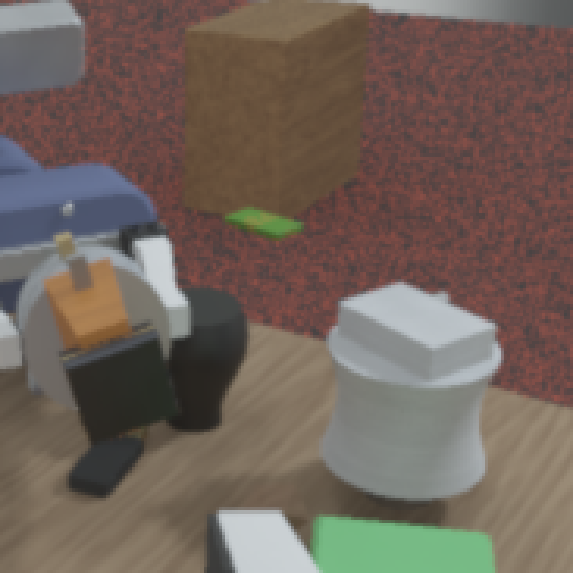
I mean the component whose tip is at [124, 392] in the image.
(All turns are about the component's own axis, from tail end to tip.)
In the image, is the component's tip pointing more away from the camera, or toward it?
toward
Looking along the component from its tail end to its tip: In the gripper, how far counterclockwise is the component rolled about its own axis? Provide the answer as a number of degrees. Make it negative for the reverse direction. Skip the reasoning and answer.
-13
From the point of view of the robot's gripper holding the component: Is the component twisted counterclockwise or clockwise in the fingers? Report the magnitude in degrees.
13 deg clockwise
